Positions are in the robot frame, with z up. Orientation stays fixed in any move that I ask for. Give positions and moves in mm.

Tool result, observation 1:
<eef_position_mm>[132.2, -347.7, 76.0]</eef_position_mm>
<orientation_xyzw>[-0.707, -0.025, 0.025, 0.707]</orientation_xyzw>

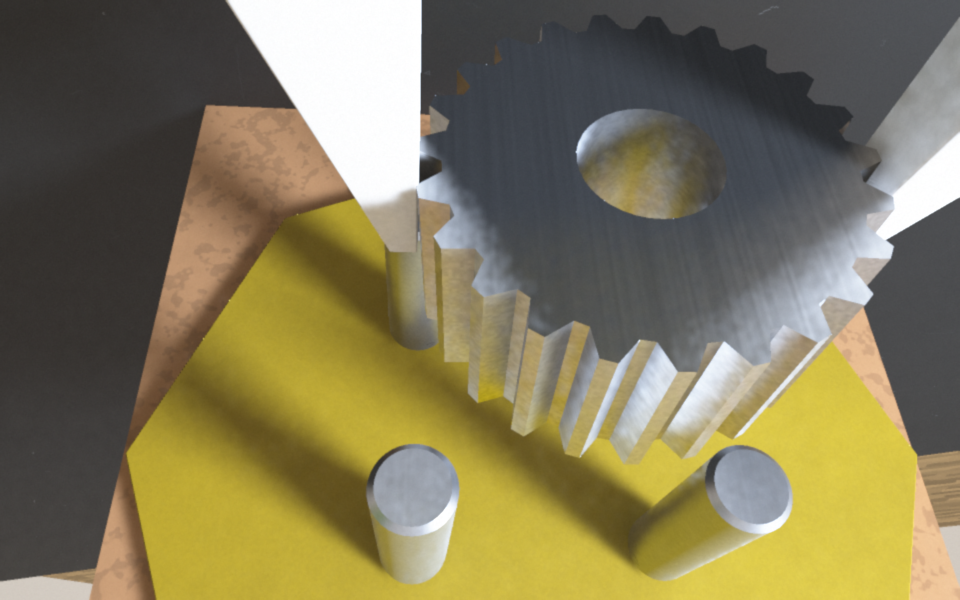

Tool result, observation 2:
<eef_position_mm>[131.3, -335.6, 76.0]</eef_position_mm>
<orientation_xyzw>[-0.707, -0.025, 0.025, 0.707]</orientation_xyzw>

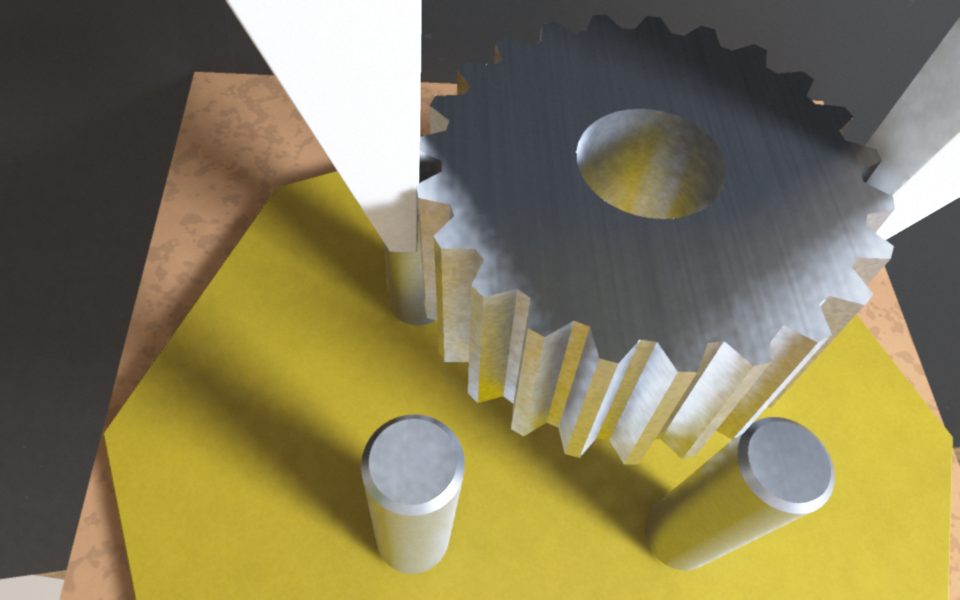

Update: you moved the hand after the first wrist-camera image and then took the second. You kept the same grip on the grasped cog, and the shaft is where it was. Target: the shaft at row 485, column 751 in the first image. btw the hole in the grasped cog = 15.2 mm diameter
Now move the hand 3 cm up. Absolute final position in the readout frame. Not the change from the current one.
[131.3, -335.6, 106.0]
